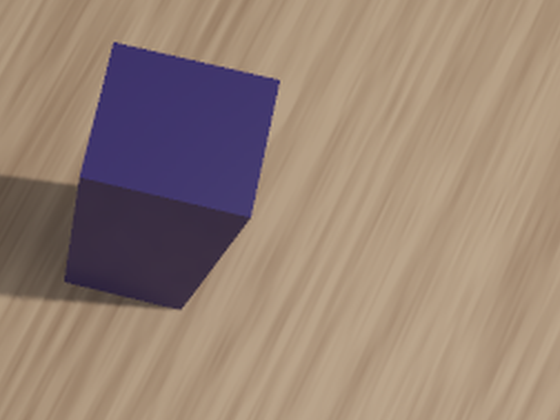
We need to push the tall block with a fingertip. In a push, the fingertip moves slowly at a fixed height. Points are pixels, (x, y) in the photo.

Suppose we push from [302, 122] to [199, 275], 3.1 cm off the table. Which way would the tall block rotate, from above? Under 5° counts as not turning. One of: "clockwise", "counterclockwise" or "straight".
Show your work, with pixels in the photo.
In the photo, it goes mostly down.
The center of mass is at [152, 199]. Projected to the push's height, it's at [150, 205].
The push's line passes right of the center of mass.
Pushing down, right of the center of mass, turns it clockwise.
Answer: clockwise
